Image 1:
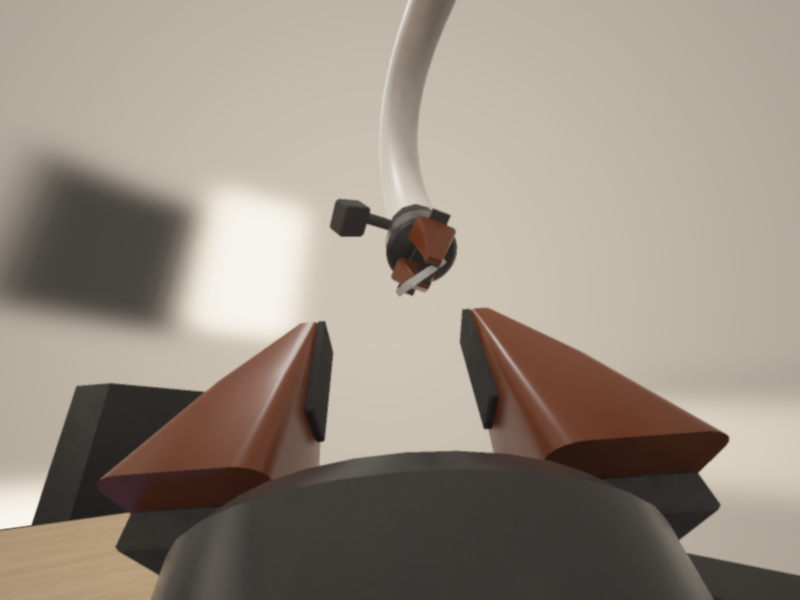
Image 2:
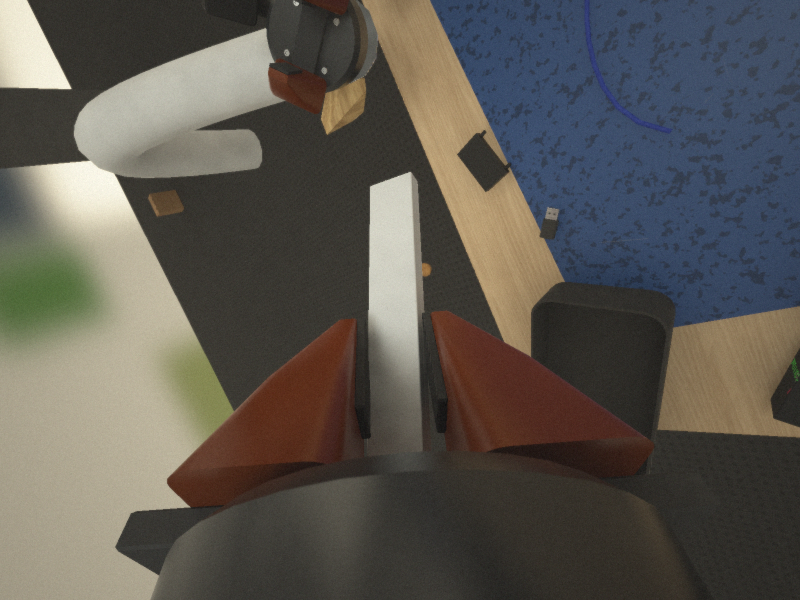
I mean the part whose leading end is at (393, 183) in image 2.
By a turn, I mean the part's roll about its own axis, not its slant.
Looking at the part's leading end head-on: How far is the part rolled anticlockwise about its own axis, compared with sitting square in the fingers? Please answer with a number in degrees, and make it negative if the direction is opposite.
-25
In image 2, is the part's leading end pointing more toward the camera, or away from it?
away
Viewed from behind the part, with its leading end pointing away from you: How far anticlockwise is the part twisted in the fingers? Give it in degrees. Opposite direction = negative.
+25
